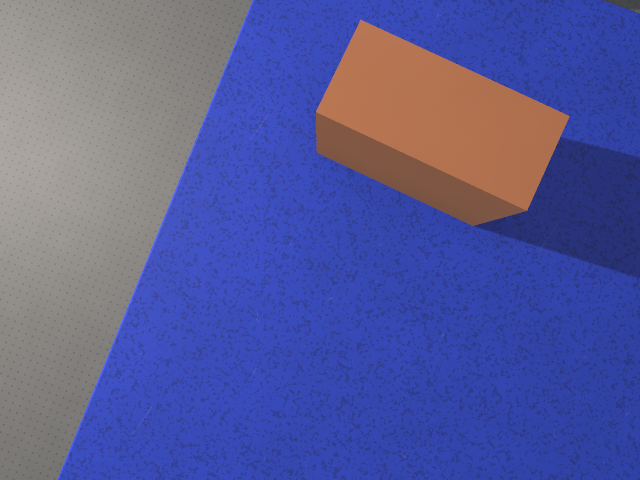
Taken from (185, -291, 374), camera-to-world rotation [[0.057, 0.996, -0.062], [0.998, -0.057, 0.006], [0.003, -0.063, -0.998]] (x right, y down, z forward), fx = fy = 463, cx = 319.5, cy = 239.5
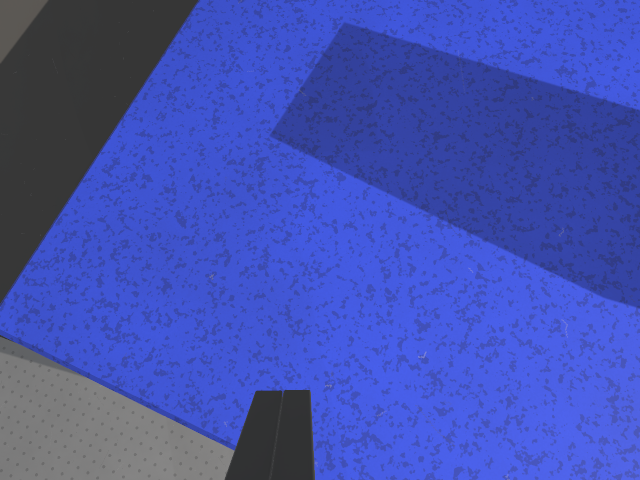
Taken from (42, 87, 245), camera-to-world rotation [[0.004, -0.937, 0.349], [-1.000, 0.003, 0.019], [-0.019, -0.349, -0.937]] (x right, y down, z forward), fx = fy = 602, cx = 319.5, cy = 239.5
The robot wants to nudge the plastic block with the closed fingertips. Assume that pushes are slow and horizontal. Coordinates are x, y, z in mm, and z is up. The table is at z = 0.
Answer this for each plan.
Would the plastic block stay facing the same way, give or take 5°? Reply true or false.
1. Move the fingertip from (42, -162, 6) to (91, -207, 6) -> true
